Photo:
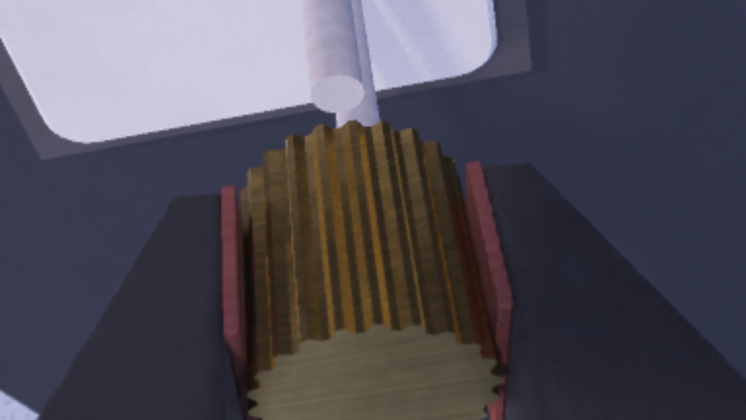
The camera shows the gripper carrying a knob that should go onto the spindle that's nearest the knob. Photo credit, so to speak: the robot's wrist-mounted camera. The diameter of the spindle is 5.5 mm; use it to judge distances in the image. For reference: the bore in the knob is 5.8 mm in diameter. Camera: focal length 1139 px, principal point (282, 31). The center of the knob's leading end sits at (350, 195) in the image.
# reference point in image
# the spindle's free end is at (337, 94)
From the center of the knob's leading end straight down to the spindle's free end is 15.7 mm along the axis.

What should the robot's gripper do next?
Shift the knob 3.1 mm away from the camera. Then push it straight on.
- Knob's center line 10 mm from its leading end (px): (361, 288)
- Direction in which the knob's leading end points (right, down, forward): [-0.05, -0.68, 0.74]
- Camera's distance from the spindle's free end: 11.6 cm
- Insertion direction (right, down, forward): [-0.05, -0.68, 0.74]
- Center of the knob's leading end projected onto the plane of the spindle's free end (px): (335, 72)
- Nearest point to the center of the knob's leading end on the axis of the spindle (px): (352, 216)
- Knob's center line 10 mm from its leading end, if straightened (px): (361, 288)
